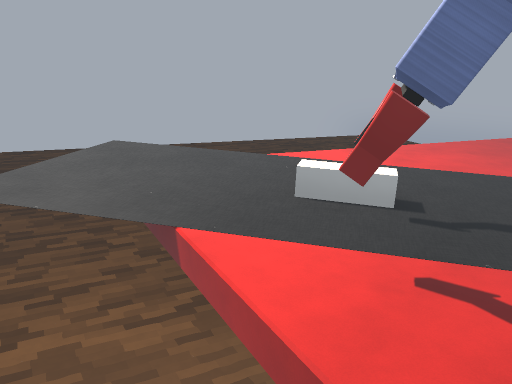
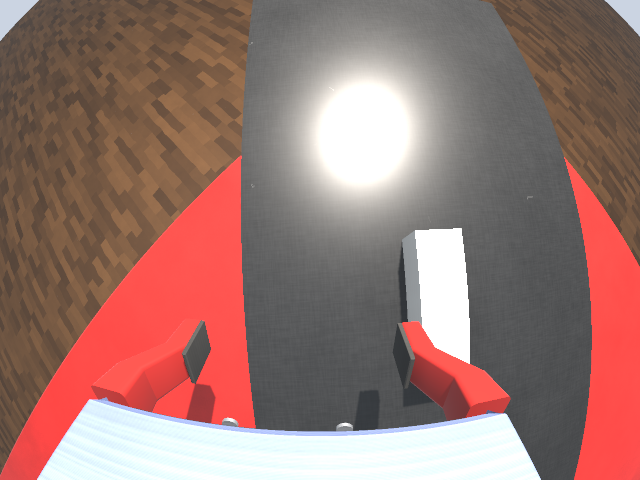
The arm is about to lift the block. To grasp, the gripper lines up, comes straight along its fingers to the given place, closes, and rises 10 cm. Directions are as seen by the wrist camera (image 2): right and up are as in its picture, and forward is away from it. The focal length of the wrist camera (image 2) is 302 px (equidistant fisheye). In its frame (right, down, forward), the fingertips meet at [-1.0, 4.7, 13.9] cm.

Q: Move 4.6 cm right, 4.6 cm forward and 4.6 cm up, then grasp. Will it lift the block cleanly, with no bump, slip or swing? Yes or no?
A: No

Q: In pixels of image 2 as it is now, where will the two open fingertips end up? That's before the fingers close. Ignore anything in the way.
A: [303, 242] and [446, 242]

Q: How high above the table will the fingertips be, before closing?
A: 1.7 cm
